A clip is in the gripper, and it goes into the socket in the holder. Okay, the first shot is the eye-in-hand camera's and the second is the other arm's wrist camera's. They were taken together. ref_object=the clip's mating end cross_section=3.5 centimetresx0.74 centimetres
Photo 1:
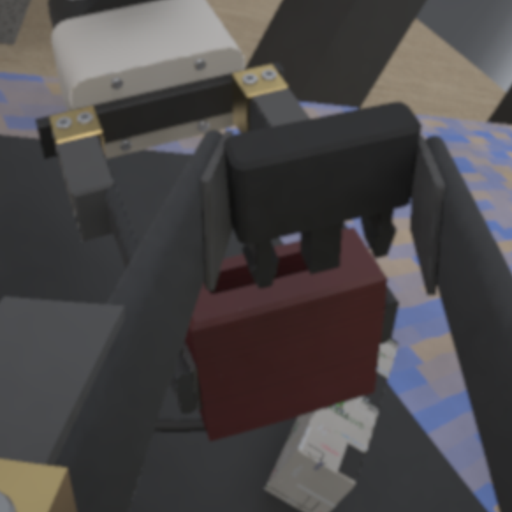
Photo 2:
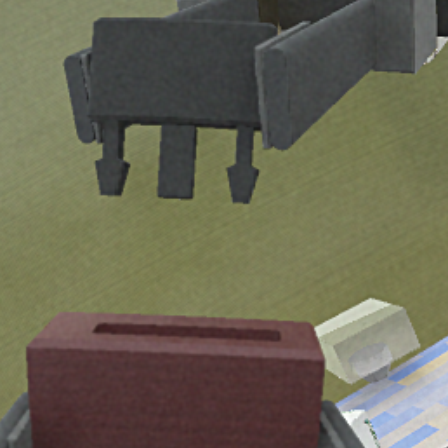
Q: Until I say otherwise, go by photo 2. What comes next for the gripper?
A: Swing the clip's rear end 2 degrees to the left and 6 degrees nearer to the camera, pivoting on its leading end. Shift the clip 2.9 mm to the right and 23.8 mm nearer to the camera. Then slide it straight in.

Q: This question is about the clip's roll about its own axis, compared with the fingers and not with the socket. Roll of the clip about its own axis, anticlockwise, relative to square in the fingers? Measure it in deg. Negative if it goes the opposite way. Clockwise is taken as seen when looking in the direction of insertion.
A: 21
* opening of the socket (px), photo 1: (270, 269)
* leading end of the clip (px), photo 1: (319, 260)
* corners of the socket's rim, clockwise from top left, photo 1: (202, 275), (326, 244), (336, 263), (210, 295)
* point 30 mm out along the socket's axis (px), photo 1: (267, 181)
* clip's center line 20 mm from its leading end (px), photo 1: (322, 199)
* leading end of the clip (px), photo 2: (175, 198)
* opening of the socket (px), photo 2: (187, 331)
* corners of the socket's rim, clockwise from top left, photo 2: (98, 322), (279, 330), (281, 341), (90, 333)
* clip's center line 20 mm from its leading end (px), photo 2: (181, 106)
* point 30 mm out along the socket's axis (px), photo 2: (190, 172)
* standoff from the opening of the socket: 22.9 mm
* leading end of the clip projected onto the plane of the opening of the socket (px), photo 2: (173, 302)
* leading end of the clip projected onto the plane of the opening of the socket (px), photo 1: (318, 326)
